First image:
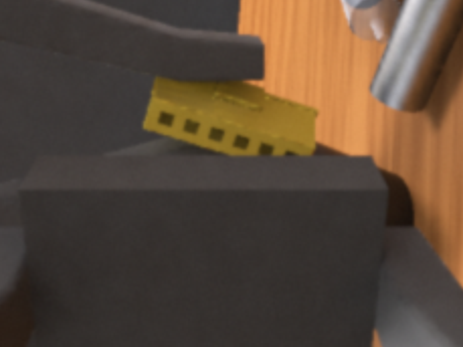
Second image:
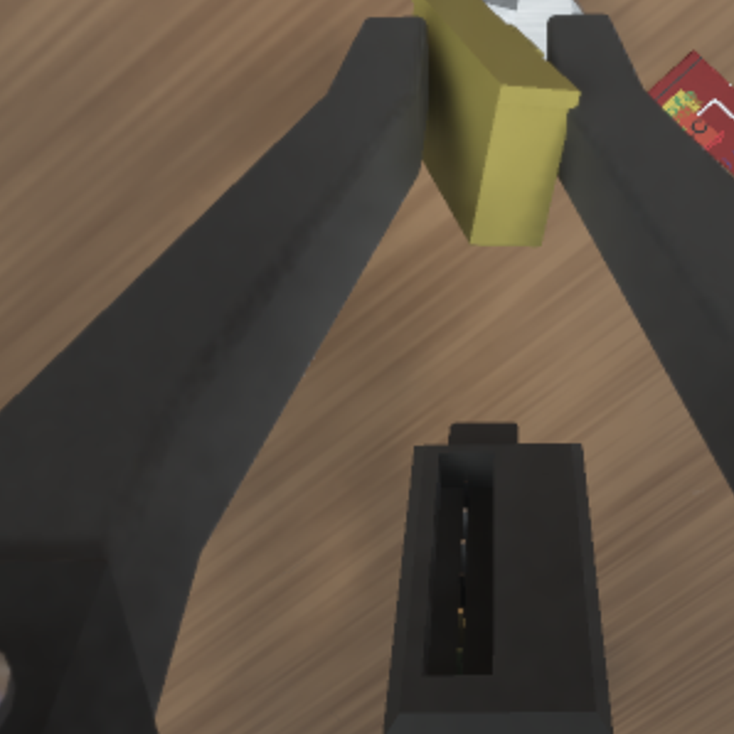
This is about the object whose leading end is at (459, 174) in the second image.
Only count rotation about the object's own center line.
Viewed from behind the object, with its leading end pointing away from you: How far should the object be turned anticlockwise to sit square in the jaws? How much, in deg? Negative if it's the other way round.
-17.8
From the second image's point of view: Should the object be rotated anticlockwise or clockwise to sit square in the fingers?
Clockwise
